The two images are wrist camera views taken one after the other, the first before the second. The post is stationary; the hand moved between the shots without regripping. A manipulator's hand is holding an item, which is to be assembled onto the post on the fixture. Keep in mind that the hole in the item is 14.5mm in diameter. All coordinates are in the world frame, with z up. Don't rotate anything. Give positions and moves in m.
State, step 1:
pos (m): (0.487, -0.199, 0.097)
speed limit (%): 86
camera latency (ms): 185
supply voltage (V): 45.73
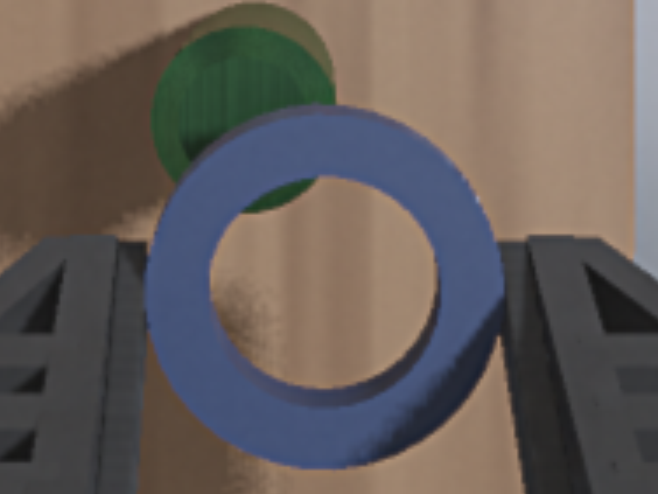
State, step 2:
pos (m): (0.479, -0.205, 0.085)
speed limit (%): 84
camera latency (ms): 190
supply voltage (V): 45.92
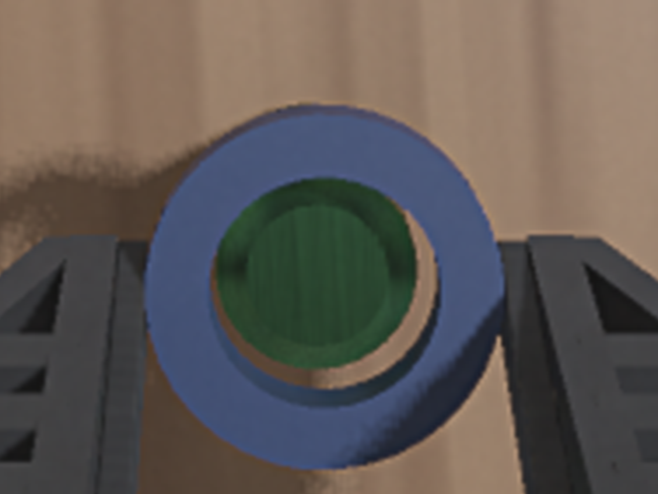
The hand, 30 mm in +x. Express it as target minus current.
(0.030, 0.000, 0.000)
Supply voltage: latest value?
45.92 V
